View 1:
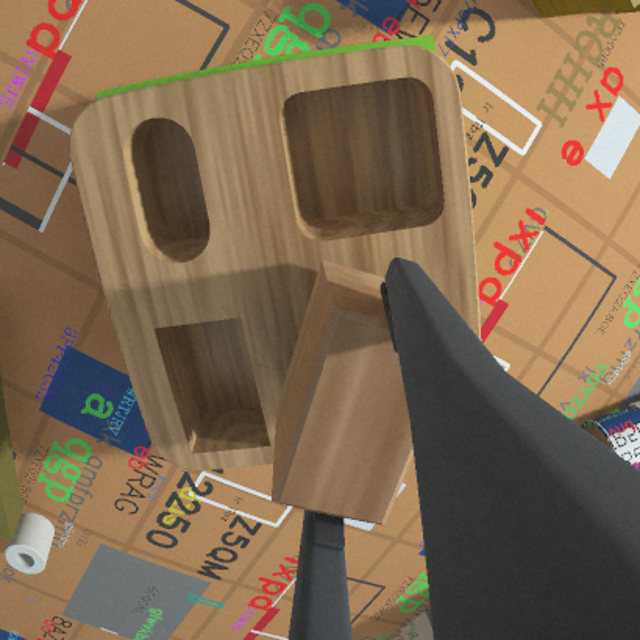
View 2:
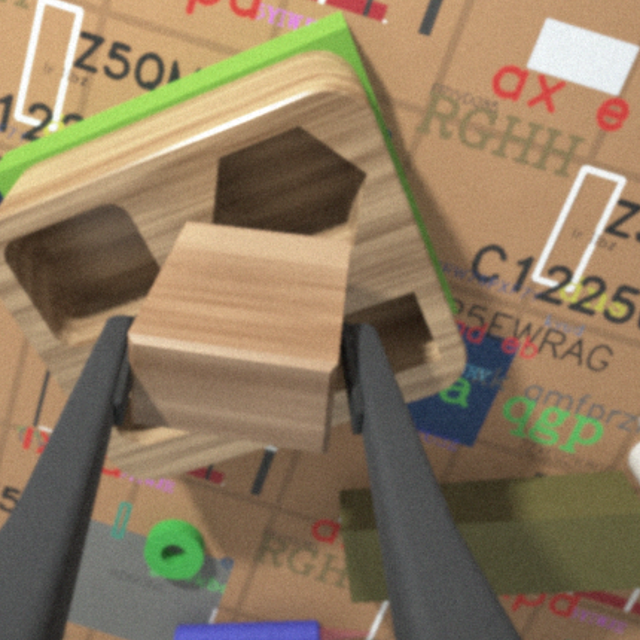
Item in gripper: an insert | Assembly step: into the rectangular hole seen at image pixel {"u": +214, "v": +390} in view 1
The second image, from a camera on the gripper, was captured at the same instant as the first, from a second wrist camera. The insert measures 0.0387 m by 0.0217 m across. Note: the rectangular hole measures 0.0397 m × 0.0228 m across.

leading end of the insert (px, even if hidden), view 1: (341, 346)
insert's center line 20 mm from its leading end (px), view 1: (349, 376)
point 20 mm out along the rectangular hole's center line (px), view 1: (202, 434)
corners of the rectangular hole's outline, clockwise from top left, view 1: (154, 328), (240, 317), (270, 446), (191, 453)
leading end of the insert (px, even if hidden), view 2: (266, 267)
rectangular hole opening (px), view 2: (355, 349)
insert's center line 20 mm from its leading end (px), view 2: (251, 317)
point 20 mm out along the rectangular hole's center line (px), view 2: (365, 403)
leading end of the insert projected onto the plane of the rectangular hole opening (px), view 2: (266, 257)
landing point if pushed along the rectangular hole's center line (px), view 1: (340, 337)
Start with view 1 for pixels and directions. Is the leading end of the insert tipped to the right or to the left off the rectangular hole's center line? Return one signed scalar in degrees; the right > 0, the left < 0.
-1
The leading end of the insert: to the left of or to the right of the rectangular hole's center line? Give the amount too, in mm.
right, 31 mm
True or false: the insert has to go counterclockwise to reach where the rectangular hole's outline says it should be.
True.
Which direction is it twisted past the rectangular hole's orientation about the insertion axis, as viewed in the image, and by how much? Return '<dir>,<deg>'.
clockwise,26
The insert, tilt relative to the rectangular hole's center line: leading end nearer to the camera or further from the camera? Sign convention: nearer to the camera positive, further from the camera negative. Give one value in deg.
-9
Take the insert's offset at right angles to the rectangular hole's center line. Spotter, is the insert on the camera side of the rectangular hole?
Yes
